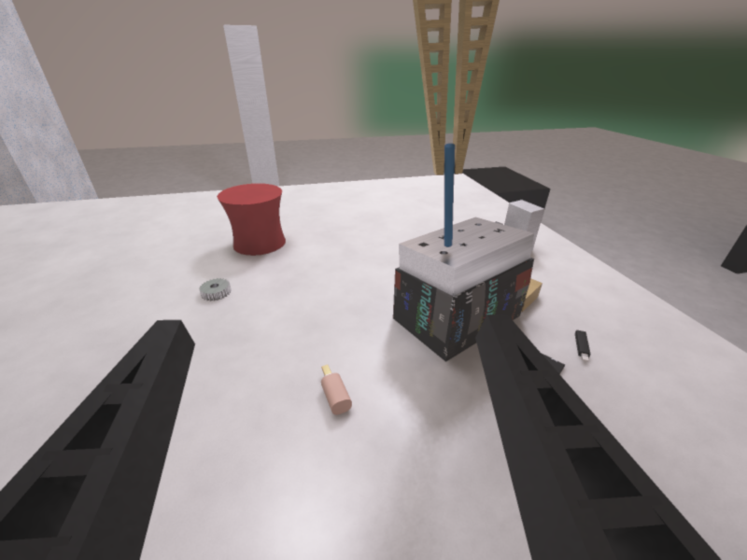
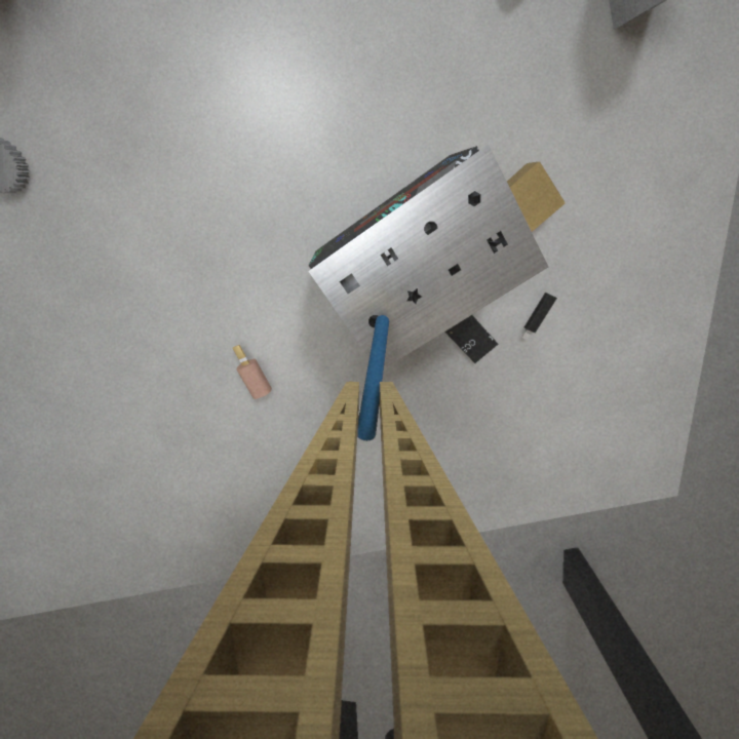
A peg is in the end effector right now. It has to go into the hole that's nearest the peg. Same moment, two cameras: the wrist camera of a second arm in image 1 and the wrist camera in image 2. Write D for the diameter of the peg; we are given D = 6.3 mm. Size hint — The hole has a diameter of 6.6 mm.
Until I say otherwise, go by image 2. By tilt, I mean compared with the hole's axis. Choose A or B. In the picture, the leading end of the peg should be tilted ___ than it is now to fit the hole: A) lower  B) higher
A
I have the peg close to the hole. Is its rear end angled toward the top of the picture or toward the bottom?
Bottom
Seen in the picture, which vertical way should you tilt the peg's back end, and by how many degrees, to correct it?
Up, 14.9°
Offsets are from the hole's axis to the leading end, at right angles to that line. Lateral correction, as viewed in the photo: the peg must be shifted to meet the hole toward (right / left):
Left
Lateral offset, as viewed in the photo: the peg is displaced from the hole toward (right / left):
Right
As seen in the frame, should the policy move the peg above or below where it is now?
Below
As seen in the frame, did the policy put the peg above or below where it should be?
Above
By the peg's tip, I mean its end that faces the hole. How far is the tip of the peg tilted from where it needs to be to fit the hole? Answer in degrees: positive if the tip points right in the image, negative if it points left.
+5.4°
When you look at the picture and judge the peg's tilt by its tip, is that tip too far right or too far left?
The tip is too far right.
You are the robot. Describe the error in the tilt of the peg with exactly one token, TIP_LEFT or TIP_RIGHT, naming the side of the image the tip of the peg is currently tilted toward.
TIP_RIGHT
